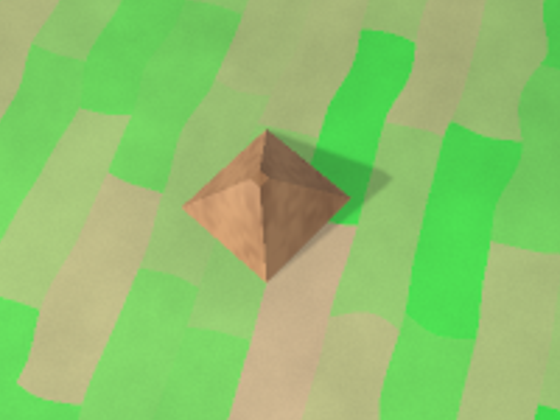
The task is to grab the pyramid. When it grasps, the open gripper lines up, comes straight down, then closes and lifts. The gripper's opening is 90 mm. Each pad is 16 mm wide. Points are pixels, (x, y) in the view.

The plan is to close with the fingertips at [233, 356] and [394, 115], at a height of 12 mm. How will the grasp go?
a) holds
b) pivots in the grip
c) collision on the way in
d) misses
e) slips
d
